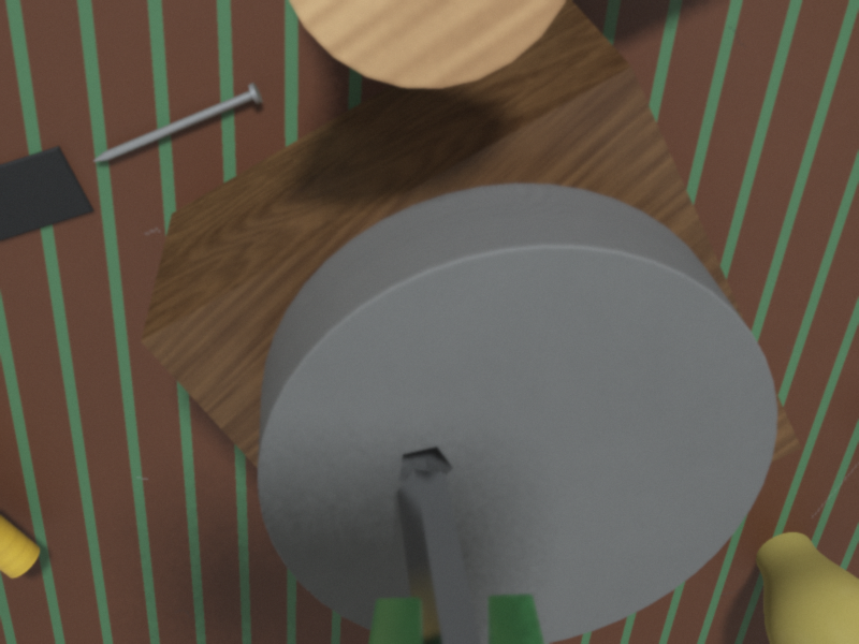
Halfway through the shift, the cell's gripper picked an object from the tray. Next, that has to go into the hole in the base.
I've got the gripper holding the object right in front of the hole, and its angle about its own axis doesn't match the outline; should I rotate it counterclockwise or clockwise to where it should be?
Rotate it 27° counterclockwise.
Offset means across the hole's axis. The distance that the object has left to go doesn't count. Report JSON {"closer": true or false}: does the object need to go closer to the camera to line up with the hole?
{"closer": true}
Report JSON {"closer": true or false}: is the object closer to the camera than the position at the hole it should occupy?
{"closer": false}
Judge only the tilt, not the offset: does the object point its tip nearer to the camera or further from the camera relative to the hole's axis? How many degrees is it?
further, 5°
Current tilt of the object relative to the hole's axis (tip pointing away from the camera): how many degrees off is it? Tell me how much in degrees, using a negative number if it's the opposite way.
5
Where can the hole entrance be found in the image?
[424, 468]
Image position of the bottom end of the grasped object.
[424, 489]
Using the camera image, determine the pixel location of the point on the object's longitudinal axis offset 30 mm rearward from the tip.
[446, 619]
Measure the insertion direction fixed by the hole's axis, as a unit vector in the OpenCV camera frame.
[-0.12, -0.53, 0.84]
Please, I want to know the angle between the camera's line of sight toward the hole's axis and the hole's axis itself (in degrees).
42°
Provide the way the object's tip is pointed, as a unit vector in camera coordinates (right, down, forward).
[-0.12, -0.46, 0.88]
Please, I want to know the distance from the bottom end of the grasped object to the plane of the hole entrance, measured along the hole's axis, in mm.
3.1 mm
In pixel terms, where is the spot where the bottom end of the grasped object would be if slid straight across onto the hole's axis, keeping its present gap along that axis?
[426, 480]
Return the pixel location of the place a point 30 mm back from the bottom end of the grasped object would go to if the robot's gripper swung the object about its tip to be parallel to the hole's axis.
[447, 632]
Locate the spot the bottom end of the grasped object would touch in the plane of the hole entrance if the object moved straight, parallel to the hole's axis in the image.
[422, 476]
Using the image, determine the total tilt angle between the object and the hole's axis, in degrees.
5°
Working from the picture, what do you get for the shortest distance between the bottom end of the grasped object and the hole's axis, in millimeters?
2.0 mm
